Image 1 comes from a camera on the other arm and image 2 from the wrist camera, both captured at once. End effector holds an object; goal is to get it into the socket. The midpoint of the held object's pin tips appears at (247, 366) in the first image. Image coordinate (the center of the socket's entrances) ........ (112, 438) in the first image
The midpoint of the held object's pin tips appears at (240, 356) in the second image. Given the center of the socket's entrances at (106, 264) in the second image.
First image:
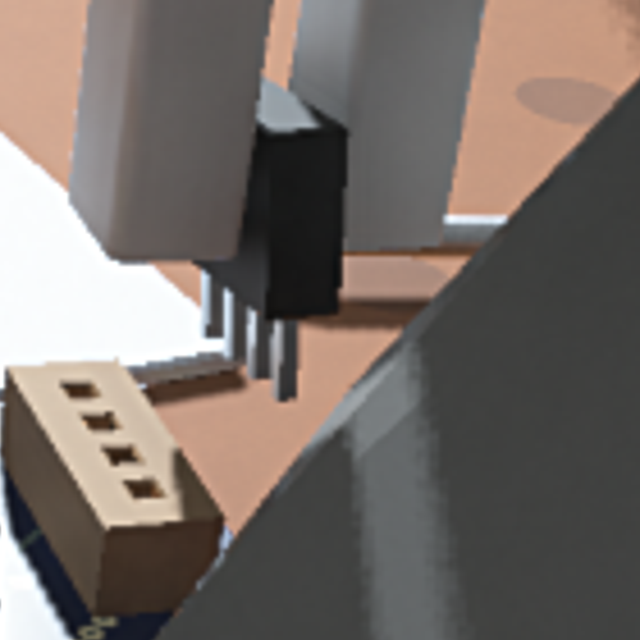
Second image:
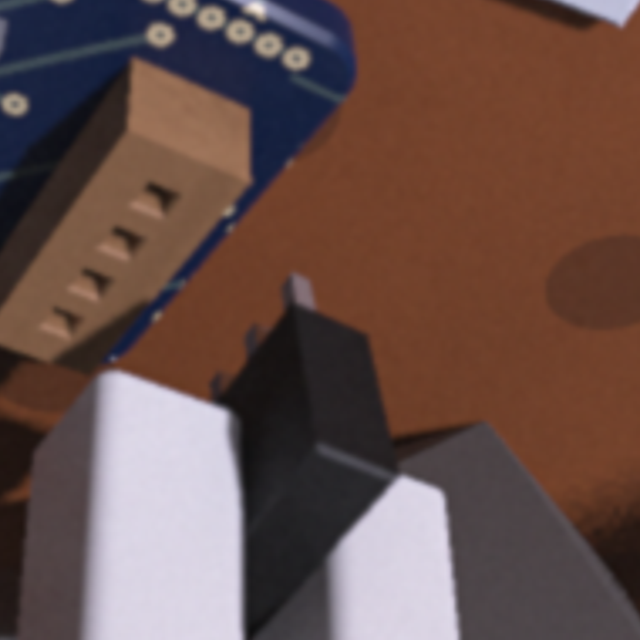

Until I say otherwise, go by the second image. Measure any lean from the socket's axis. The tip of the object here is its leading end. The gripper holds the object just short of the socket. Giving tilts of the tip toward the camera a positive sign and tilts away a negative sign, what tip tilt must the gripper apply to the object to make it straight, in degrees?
+11°
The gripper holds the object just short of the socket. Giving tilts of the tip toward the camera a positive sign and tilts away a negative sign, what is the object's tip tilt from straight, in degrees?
-11°
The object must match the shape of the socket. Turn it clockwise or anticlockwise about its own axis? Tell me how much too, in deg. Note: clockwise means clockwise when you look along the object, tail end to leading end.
0 deg
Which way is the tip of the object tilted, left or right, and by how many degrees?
Left, 3 degrees
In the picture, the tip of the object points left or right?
left
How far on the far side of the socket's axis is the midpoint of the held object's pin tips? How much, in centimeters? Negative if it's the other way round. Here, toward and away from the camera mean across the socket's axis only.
0.4
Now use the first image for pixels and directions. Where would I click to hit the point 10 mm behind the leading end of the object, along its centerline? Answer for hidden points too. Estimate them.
(250, 242)
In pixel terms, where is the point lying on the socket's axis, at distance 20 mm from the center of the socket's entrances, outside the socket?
(140, 203)
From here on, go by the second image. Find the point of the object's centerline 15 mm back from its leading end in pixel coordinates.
(257, 499)
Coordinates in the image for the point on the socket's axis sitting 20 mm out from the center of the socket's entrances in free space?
(91, 484)
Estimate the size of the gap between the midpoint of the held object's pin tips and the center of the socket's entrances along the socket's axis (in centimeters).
0.5 cm
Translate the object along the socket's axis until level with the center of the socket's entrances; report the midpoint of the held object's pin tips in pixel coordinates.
(239, 307)
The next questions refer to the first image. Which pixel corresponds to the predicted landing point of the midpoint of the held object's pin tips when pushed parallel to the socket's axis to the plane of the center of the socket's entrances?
(238, 422)
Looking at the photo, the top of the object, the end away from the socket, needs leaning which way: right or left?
right
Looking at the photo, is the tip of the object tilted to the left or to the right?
To the right.
